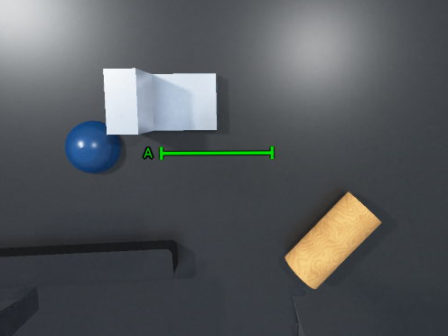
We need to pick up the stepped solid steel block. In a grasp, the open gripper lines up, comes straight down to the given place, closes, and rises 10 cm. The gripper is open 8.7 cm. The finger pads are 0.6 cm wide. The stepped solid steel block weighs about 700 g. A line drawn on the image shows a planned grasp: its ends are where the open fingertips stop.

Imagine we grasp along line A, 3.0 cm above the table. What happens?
The fingers miss it, and close on air.
